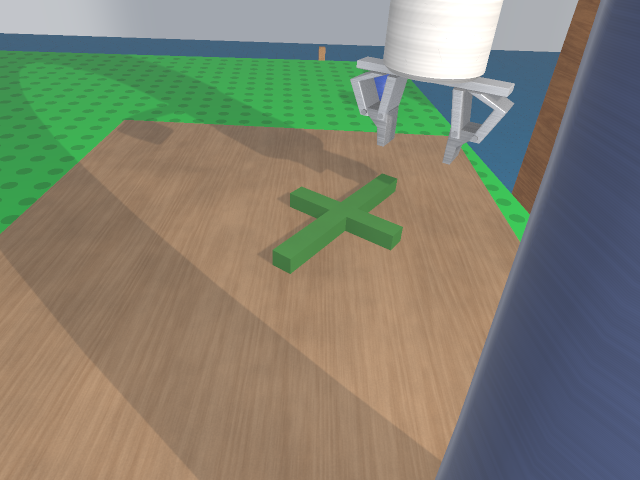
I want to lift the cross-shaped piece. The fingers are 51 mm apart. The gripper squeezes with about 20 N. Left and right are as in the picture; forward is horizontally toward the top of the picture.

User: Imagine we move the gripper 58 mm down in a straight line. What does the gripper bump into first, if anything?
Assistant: The cross-shaped piece
